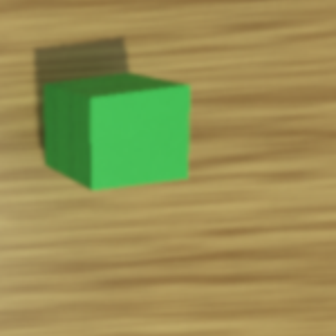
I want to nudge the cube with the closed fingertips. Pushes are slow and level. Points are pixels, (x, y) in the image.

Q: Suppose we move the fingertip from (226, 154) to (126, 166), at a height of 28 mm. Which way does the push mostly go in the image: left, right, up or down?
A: left

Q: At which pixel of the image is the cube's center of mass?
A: (111, 128)

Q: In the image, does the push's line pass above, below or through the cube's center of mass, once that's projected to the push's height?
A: Below it

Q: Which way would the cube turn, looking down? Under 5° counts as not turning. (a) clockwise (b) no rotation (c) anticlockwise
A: a
